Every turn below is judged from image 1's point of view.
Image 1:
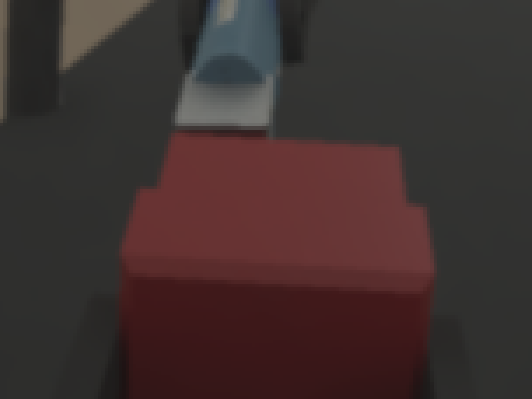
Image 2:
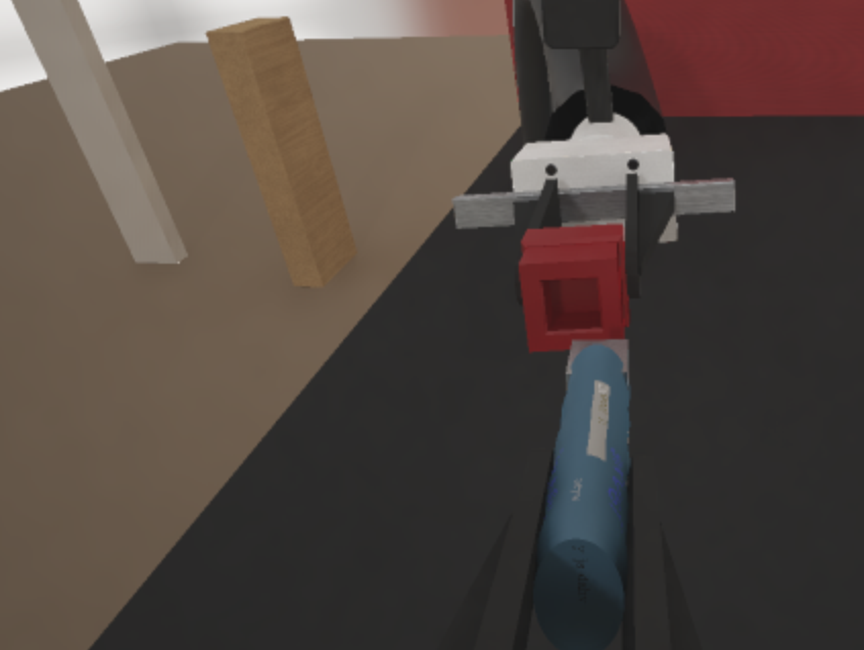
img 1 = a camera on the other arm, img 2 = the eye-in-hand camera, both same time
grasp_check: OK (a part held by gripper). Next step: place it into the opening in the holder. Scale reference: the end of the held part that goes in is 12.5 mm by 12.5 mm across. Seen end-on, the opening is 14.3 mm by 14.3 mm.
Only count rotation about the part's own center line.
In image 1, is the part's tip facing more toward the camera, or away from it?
Toward
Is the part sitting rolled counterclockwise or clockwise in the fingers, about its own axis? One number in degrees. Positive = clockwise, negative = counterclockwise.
7
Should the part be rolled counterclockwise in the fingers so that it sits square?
Yes
